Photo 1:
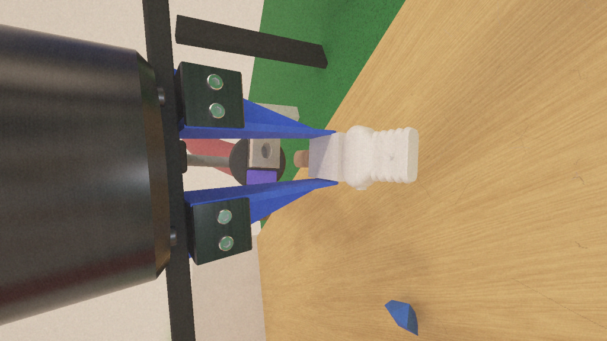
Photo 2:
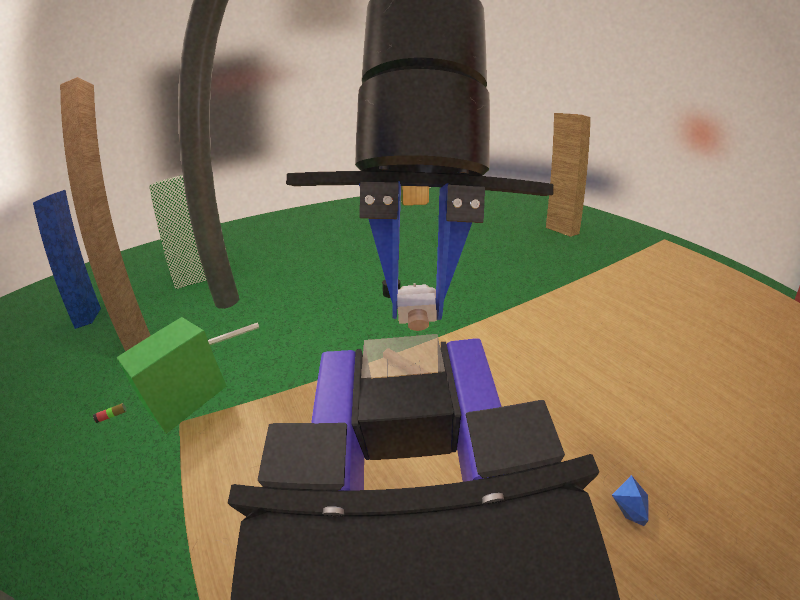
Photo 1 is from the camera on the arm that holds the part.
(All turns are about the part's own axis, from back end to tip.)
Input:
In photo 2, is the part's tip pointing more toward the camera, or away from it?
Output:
Toward

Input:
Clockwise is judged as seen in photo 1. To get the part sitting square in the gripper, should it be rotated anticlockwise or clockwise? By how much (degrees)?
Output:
5.9° anticlockwise

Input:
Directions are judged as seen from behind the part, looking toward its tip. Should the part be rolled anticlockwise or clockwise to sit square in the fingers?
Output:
Anticlockwise
